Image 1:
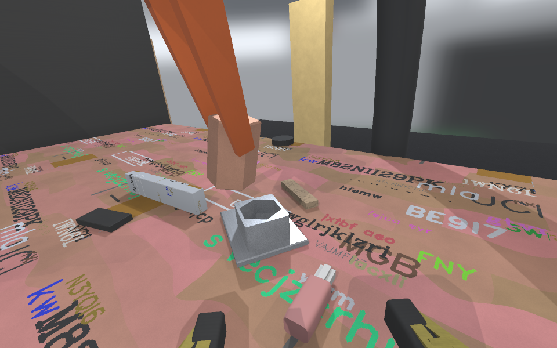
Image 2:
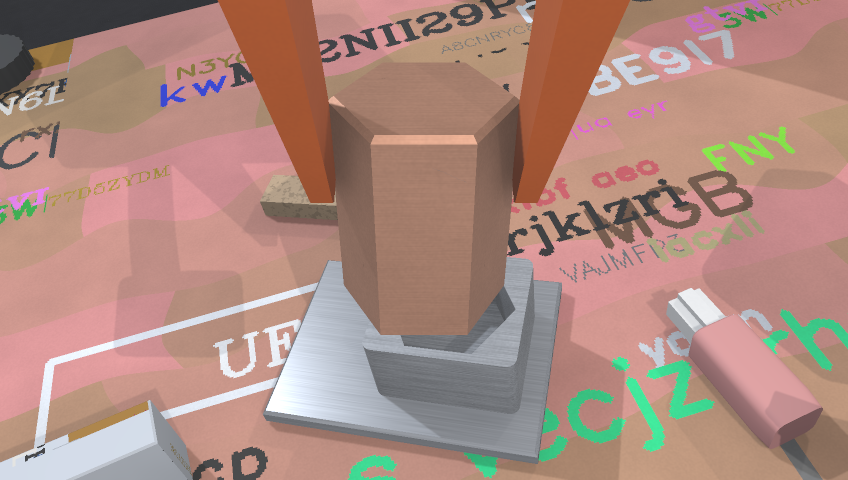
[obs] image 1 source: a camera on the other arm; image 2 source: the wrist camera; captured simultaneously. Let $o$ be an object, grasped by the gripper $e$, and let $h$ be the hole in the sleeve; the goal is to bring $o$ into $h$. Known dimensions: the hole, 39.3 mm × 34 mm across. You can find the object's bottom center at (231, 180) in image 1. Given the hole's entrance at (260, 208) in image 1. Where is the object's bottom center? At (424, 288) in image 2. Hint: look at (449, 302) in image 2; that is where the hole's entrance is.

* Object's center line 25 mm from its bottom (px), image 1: (233, 152)
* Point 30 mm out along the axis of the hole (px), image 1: (256, 178)
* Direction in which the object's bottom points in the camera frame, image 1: [-0.13, 0.91, 0.40]
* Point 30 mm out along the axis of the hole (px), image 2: (438, 233)
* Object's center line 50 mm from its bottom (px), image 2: (424, 102)
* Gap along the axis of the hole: 33.7 mm
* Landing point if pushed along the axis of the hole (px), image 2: (439, 365)
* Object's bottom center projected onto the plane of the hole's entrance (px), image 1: (236, 215)

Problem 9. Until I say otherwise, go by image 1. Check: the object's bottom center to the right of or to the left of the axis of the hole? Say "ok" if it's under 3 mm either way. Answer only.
Left

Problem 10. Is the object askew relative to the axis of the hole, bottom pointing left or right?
Left

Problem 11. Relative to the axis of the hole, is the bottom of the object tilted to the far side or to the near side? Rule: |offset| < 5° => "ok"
ok

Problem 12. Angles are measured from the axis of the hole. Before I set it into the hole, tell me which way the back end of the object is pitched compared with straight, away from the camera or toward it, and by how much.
Toward the camera by 3°

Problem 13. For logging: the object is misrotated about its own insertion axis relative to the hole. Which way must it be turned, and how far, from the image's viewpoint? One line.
clockwise 14 degrees

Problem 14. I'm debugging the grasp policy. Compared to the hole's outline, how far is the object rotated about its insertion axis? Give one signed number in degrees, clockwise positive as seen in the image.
-14°

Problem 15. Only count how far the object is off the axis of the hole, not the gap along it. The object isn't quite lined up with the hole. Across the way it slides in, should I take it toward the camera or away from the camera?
away

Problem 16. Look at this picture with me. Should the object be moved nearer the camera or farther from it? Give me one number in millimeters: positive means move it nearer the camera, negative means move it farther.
-6.0 mm
